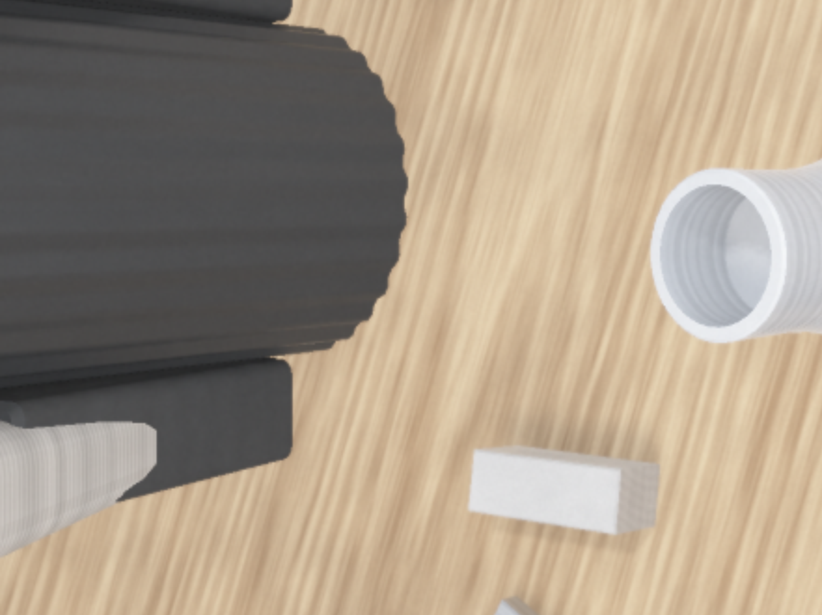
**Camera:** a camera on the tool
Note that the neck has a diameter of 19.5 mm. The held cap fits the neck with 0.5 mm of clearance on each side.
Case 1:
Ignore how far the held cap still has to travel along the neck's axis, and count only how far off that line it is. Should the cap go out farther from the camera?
No
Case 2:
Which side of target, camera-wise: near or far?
Far.
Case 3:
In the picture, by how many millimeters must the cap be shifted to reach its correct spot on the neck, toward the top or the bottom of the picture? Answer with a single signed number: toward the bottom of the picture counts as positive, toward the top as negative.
+7.5 mm
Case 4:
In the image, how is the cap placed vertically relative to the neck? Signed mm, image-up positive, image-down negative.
+7.5 mm
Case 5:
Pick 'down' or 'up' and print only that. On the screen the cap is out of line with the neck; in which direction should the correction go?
down
